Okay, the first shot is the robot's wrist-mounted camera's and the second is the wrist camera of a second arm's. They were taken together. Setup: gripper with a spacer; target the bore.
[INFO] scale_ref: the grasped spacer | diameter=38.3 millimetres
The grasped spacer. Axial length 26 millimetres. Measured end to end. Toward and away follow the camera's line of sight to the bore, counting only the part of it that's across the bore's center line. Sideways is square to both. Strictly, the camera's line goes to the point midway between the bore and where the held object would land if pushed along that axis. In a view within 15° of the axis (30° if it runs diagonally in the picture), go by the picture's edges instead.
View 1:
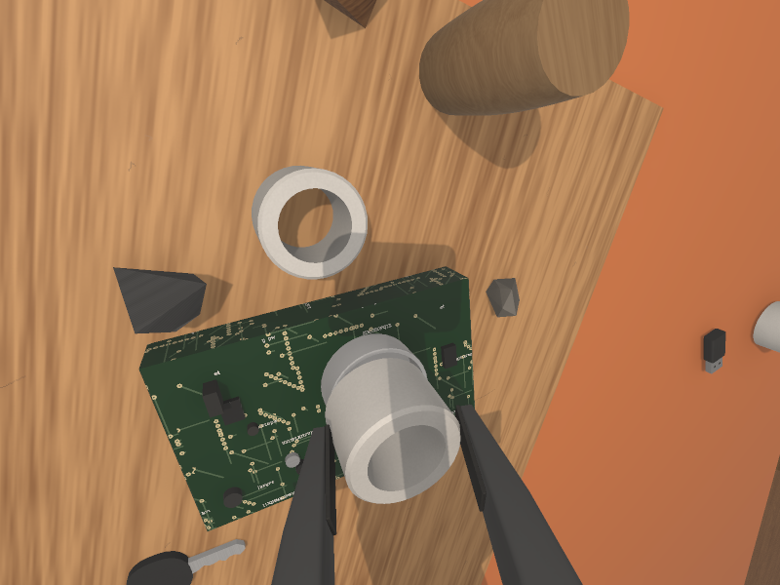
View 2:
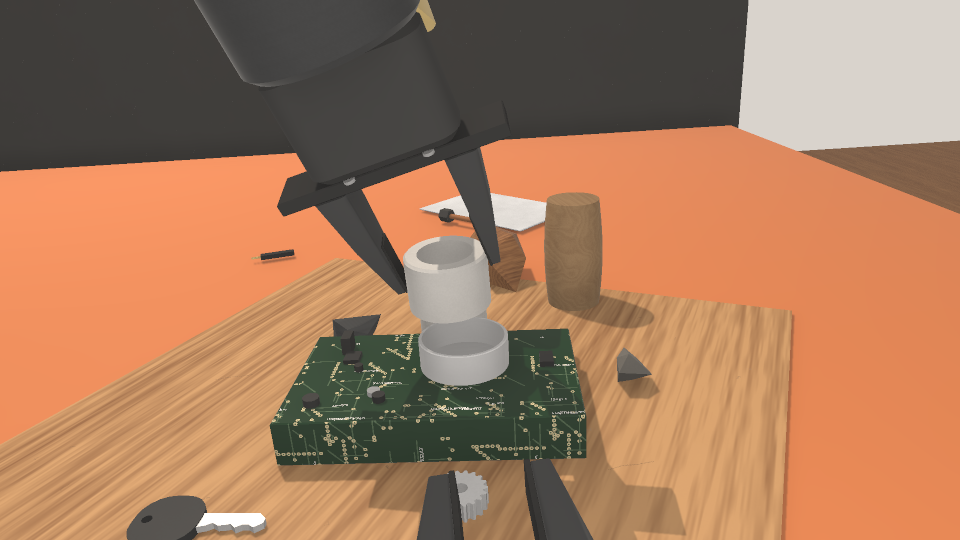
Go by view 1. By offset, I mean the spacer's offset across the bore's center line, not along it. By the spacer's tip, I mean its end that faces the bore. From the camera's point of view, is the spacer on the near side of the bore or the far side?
The near side.
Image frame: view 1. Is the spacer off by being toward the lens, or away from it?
Toward the lens, 9.3 mm.
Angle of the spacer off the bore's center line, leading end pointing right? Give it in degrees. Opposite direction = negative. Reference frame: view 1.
3
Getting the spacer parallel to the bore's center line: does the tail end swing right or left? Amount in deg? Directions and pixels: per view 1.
right, 3 deg
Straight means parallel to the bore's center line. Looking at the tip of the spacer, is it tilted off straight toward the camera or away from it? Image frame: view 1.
Toward
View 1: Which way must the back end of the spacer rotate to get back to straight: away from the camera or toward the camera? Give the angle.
Toward the camera, 5°
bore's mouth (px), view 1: [381, 396]
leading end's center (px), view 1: [378, 403]
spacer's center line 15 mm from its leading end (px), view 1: [393, 433]
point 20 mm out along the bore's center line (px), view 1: [401, 427]
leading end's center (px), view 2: [450, 302]
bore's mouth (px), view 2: [463, 335]
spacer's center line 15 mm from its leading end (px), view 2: [447, 273]
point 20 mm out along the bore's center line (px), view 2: [460, 295]
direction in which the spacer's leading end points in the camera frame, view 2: [0.09, 0.89, 0.44]
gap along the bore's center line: 13.7 mm
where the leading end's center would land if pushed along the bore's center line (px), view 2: [452, 328]
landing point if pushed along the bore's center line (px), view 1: [365, 384]
